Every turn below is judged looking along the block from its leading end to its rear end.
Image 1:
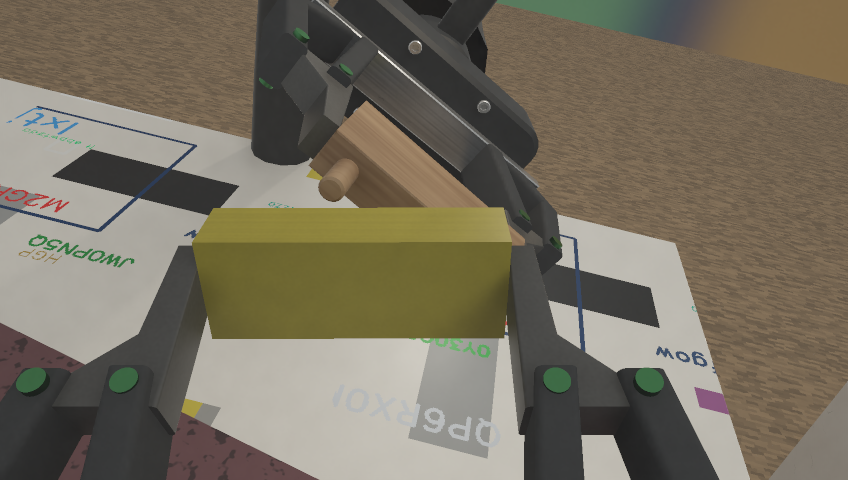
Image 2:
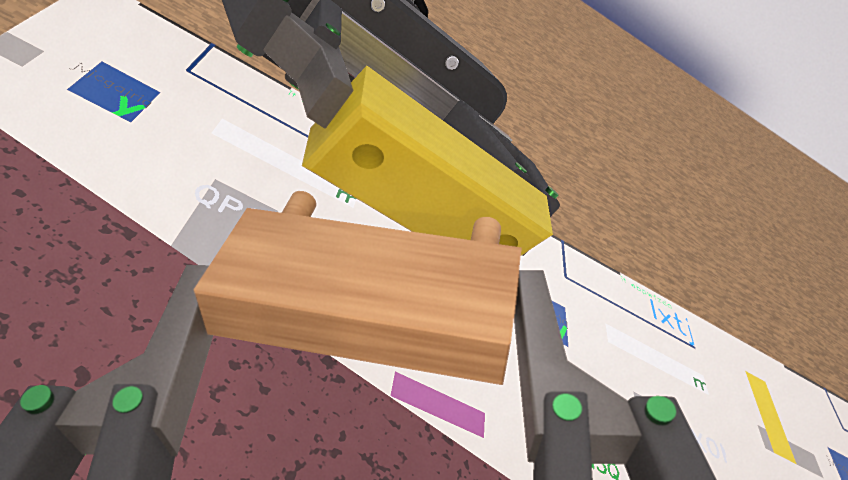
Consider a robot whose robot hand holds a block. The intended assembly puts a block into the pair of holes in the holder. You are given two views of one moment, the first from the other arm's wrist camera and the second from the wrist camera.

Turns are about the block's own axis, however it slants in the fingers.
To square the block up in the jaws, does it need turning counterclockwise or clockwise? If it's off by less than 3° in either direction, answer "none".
none

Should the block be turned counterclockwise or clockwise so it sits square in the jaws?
Clockwise

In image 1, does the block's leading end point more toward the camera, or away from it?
Toward
